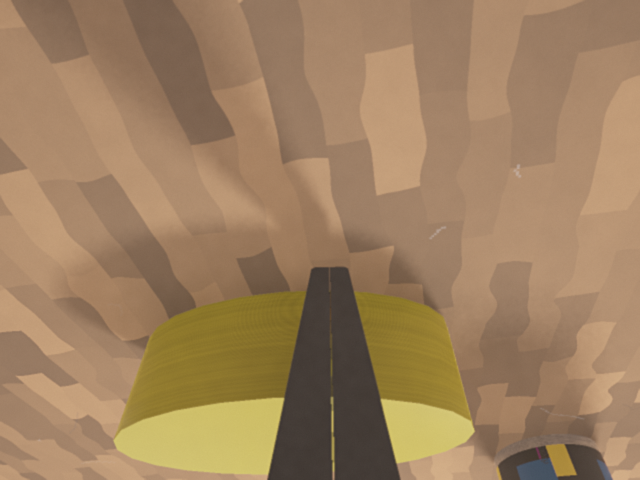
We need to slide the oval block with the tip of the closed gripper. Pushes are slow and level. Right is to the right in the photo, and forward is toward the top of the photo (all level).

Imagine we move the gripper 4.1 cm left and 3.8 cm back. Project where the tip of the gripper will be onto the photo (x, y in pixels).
(211, 348)

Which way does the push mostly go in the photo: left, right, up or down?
left

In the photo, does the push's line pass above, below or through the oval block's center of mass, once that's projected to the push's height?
Above it

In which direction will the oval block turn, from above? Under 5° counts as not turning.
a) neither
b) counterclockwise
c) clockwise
b
